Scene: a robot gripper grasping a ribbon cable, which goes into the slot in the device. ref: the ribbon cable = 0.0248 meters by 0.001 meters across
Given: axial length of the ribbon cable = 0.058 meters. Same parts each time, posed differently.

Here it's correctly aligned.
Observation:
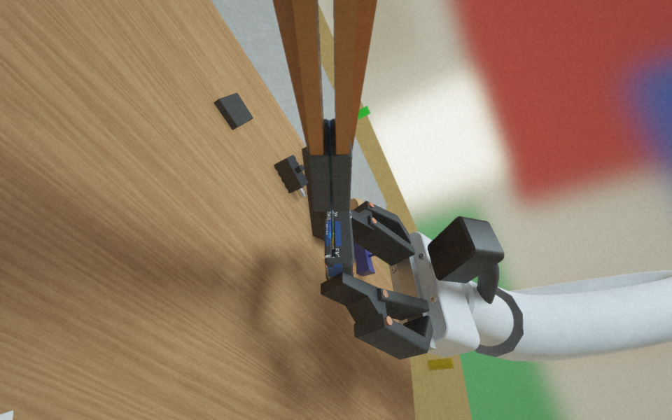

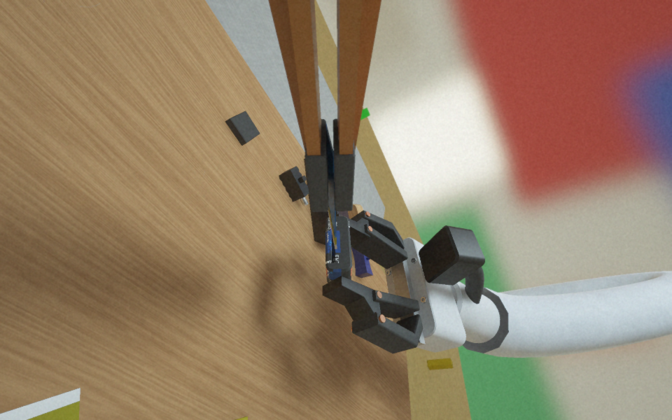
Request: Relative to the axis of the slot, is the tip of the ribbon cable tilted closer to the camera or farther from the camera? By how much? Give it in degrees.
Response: 0 degrees
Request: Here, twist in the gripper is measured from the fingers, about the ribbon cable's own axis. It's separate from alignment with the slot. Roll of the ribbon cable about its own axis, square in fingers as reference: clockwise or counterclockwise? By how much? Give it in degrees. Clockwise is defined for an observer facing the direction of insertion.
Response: 8 degrees counterclockwise
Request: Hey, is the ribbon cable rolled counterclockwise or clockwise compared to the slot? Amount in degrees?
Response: 8 degrees counterclockwise
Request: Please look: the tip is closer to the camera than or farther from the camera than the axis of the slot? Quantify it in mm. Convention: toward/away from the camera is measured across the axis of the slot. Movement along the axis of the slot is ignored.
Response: 8.1 mm closer
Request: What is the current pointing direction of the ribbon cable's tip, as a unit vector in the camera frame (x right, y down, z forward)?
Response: [0.02, 0.66, 0.75]

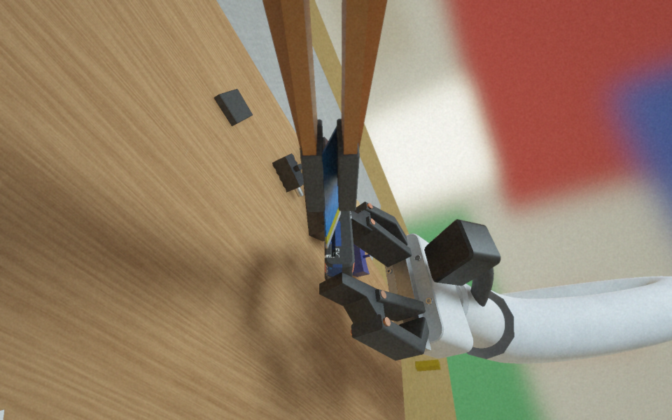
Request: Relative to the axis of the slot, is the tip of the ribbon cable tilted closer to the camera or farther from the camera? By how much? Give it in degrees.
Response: 0 degrees
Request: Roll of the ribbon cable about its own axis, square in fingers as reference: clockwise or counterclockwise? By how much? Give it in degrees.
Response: 18 degrees clockwise
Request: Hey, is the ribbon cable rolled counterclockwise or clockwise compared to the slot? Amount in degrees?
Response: 18 degrees clockwise
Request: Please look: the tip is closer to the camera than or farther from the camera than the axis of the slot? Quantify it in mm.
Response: 0.2 mm farther
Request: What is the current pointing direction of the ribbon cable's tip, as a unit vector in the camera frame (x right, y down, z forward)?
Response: [0.02, 0.66, 0.75]

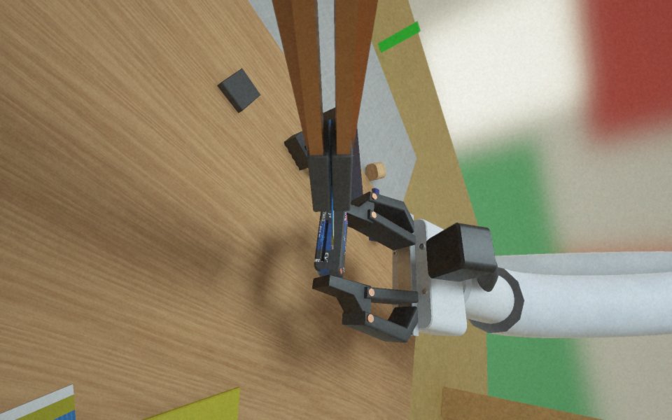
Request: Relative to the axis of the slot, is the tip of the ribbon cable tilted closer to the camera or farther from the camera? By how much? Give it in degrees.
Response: 12 degrees closer
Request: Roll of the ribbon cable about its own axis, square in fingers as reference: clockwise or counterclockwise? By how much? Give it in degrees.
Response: 1 degree clockwise
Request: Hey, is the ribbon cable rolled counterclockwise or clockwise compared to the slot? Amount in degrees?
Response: 6 degrees counterclockwise
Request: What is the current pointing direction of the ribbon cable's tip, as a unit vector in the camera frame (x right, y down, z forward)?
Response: [0.02, 0.66, 0.75]

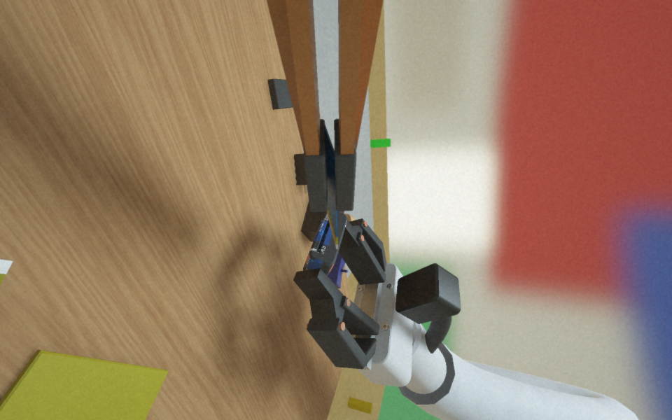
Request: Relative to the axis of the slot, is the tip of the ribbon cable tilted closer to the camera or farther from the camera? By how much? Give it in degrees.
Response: 6 degrees farther
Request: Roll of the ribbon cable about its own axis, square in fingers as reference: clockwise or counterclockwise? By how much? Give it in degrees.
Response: 11 degrees counterclockwise
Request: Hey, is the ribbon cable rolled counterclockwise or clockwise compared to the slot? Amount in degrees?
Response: 27 degrees counterclockwise
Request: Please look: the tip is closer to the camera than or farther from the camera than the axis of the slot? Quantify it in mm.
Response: 8.3 mm closer
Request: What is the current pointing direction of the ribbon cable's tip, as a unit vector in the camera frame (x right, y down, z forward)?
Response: [0.02, 0.66, 0.75]

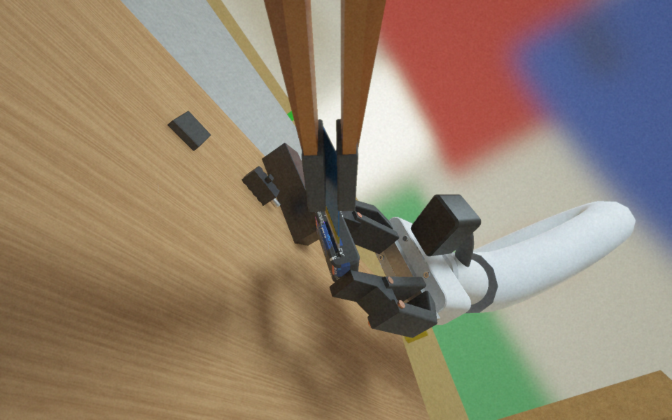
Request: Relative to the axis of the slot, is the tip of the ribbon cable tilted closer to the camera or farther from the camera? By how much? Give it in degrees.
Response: 0 degrees
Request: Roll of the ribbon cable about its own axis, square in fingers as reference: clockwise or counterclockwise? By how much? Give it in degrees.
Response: 16 degrees counterclockwise
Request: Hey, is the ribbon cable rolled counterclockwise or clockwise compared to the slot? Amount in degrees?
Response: 0 degrees
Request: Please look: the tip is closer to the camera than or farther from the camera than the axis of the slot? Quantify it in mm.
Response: 0.0 mm
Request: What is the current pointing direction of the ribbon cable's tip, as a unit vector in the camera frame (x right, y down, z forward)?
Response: [0.02, 0.65, 0.76]

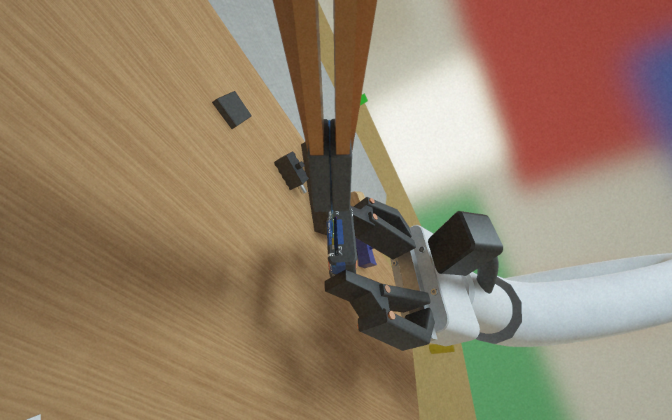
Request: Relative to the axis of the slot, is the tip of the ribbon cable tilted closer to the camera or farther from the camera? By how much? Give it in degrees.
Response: 2 degrees closer
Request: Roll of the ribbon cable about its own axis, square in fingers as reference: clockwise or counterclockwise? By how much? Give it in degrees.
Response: 0 degrees
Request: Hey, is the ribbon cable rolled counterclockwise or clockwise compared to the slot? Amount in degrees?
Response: 1 degree clockwise
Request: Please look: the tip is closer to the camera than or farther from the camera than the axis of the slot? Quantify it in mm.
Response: 2.1 mm closer
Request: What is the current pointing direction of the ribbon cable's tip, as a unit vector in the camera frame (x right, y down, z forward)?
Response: [0.02, 0.66, 0.75]

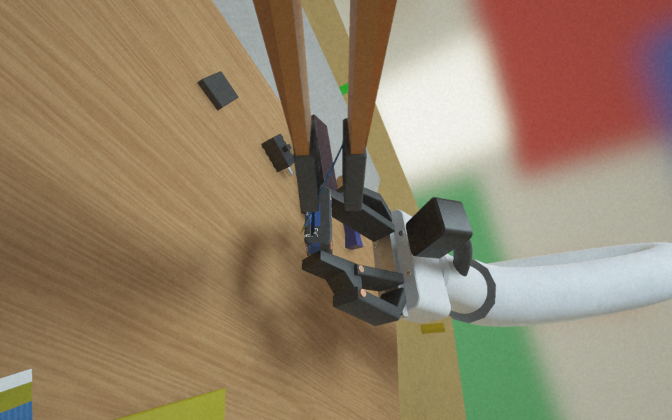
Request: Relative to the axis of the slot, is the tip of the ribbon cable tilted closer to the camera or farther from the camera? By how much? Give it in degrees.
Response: 12 degrees farther
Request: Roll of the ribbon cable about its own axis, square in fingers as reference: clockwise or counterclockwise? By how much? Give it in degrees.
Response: 21 degrees clockwise
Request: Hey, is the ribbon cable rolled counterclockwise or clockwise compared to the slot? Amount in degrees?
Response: 20 degrees clockwise
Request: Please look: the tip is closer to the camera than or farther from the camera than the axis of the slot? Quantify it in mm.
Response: 5.5 mm closer
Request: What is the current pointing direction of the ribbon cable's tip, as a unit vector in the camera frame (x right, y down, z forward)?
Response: [-0.26, 0.42, 0.87]
